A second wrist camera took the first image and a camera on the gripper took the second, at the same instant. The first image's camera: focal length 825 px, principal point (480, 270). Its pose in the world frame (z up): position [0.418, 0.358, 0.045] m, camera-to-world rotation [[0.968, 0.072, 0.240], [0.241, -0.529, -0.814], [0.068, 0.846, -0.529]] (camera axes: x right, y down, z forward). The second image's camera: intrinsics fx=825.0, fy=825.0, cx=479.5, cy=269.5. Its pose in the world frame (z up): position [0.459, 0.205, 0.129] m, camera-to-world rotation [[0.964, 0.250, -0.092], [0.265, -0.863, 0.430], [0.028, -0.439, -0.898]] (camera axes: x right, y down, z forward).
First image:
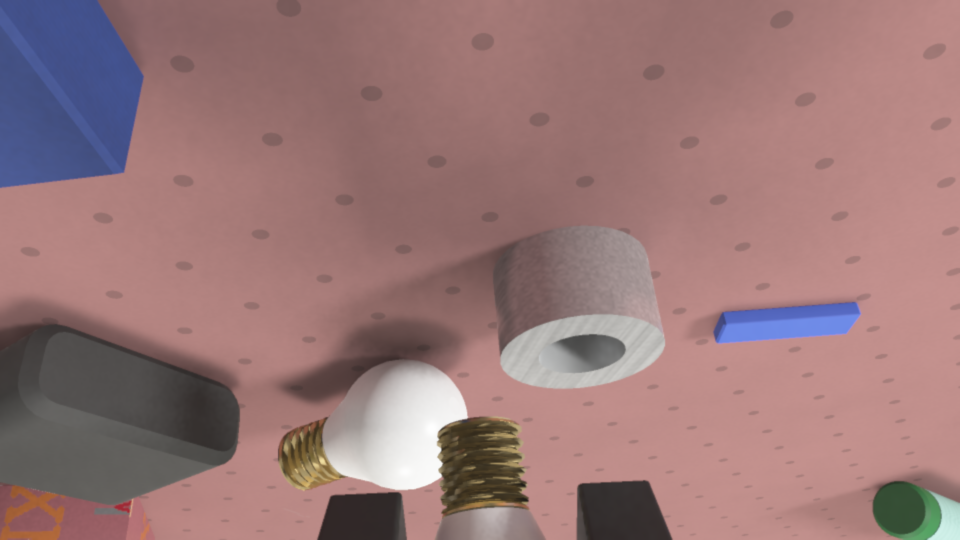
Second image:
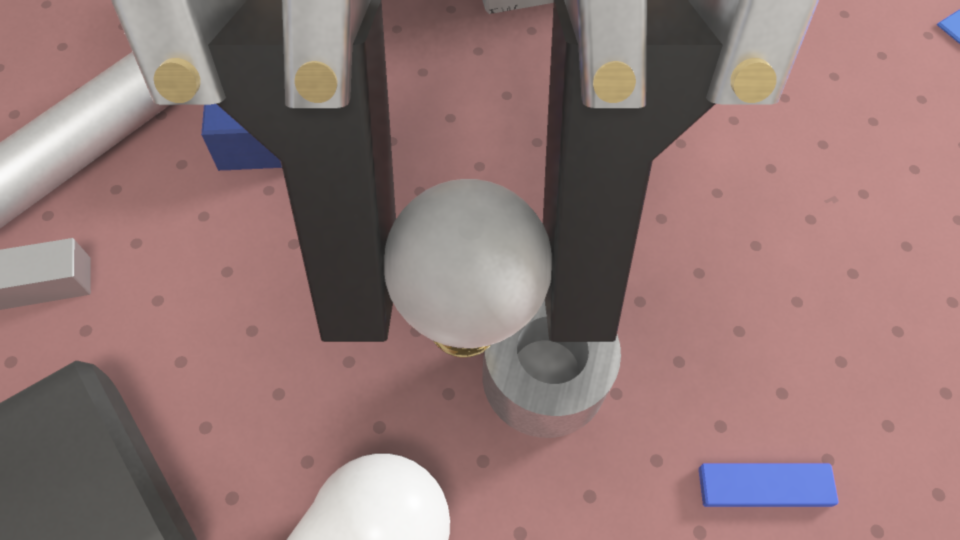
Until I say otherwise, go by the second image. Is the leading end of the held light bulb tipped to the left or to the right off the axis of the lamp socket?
left
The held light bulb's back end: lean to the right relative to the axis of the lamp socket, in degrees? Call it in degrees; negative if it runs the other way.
2
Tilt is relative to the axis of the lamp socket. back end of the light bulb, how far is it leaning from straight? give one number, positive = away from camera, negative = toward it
-4°
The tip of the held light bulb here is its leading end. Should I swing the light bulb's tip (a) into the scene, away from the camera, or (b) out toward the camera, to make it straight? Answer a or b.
b
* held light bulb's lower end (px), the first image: (478, 429)
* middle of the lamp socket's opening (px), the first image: (582, 354)
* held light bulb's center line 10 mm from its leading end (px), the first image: (484, 502)
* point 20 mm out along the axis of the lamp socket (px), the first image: (602, 490)
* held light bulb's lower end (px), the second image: (463, 323)
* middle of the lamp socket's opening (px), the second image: (552, 349)
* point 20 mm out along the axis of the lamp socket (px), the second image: (566, 303)
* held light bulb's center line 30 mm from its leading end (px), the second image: (469, 251)
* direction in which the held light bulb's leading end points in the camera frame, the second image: [-0.04, 0.37, 0.93]
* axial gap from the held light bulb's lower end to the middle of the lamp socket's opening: 10 mm
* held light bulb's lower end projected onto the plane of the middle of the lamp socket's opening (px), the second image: (462, 346)
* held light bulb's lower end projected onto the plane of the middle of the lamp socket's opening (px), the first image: (473, 361)
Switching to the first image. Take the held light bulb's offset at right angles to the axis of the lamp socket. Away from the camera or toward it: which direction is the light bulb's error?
Toward the camera.
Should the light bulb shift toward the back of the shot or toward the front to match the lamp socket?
Toward the back
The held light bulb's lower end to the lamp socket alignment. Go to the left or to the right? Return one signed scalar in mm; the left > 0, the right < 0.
-16
